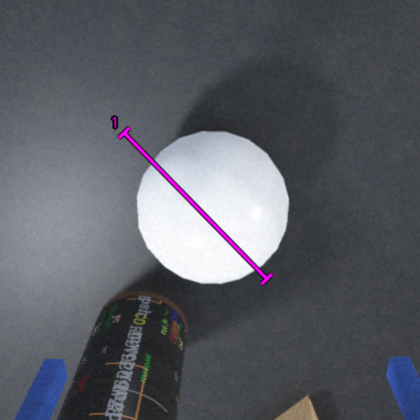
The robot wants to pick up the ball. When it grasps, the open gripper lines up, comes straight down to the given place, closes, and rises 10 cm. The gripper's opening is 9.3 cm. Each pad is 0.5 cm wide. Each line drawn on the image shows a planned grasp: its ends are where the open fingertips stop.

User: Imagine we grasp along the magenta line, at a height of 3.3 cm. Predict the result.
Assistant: It's held firmly, and lifts cleanly.
